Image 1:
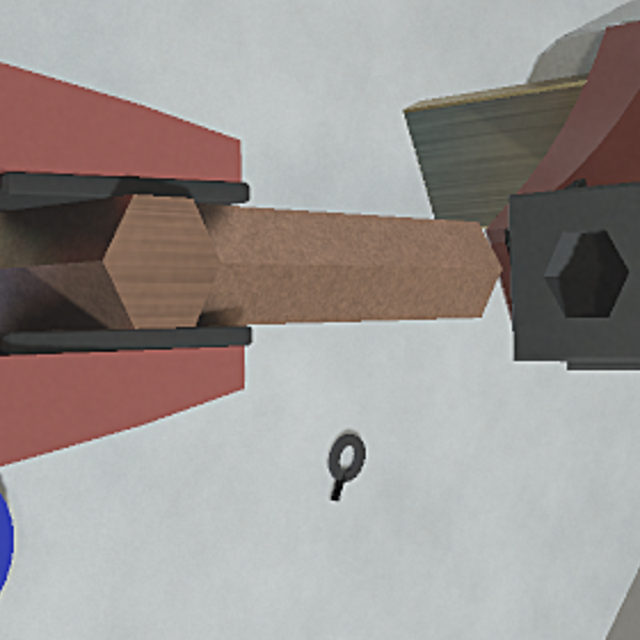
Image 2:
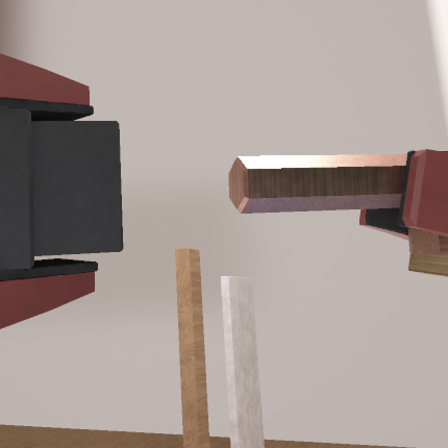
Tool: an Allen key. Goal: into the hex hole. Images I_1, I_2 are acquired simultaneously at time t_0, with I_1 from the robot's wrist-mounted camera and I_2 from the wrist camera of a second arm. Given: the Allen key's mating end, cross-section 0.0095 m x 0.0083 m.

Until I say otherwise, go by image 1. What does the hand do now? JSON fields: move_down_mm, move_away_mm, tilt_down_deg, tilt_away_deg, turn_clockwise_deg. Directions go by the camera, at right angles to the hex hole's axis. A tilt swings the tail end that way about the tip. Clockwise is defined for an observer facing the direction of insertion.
{"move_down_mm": 0.1, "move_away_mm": 0.0, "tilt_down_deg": 0, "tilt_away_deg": 0, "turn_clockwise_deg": 0}
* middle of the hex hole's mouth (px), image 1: [585, 274]
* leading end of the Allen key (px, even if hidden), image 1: [461, 271]
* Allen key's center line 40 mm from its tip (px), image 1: [80, 264]
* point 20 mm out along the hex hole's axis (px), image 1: [464, 272]
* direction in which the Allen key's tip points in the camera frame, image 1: [0.64, 0.05, 0.77]
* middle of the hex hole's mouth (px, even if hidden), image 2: [113, 188]
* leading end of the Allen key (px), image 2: [236, 185]
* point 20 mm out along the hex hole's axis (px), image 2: [233, 185]
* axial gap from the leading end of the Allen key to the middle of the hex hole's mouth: 20.5 mm
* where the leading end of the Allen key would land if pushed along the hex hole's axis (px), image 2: [113, 188]
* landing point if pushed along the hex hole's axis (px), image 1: [585, 273]

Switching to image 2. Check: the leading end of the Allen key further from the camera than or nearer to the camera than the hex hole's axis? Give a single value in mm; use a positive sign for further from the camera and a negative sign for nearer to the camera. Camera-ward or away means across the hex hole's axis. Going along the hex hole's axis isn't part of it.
-0.1
